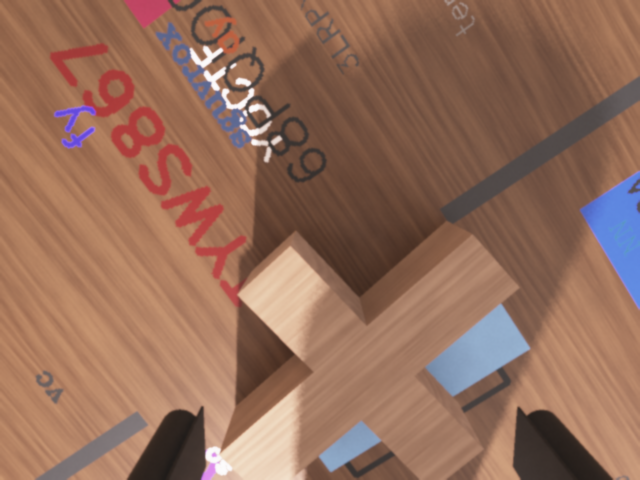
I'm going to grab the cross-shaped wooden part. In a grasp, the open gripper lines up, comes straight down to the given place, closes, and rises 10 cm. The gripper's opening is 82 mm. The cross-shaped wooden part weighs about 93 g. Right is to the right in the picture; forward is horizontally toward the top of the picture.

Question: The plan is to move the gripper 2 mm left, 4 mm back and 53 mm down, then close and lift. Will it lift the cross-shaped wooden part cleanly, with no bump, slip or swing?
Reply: Yes.
